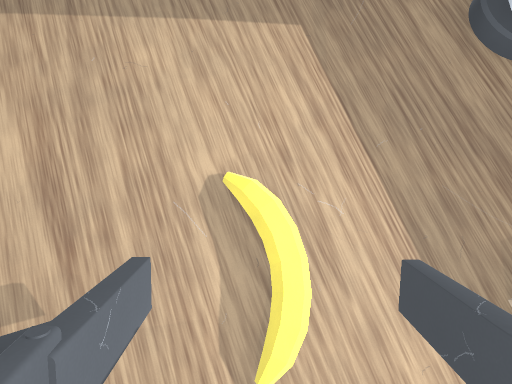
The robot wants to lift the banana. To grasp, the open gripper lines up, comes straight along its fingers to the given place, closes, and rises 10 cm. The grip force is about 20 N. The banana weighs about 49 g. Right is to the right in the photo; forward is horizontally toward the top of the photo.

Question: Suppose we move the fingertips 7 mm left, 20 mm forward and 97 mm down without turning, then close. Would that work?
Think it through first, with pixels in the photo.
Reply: Open fingertips: (183, 259) and (325, 261)
Their height above the table: 11 mm
Way in: clear.
The fingers overlap it by 17 mm from their tips.
Width at the pads: 25 mm
Once gripped, the pads press on it head-on.
Weight: about 49 g
Center of mass: (277, 264)
The pads can hold that.
Answer: Yes
